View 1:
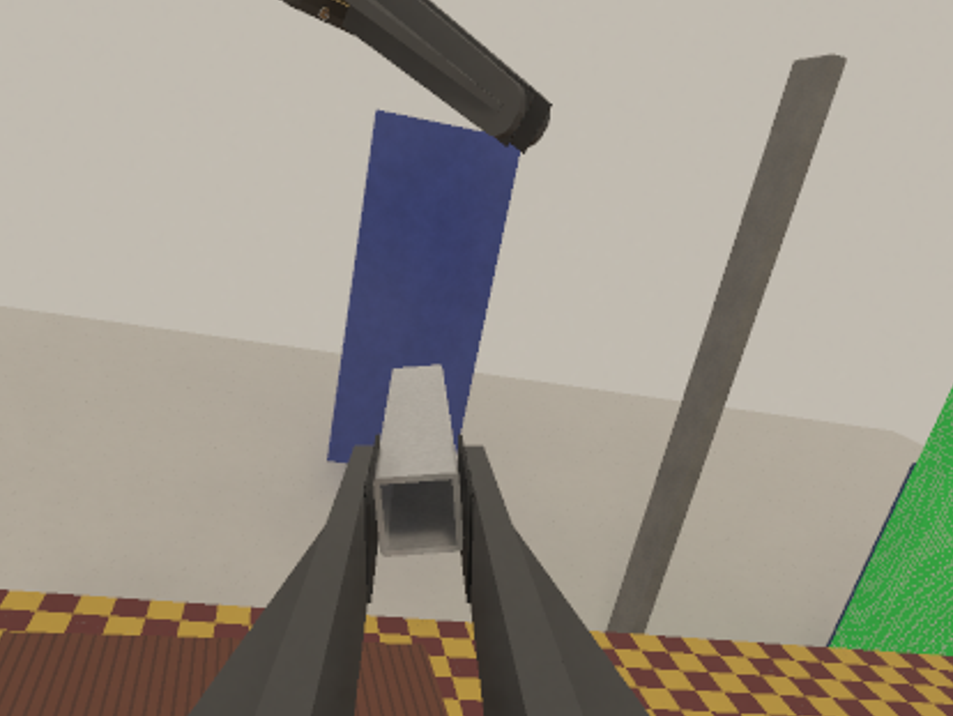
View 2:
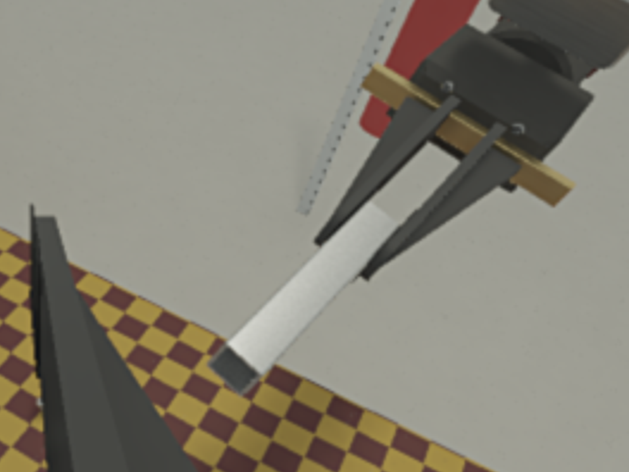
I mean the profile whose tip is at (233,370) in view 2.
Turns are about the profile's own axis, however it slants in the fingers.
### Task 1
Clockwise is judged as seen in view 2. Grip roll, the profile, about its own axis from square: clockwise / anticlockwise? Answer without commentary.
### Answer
clockwise
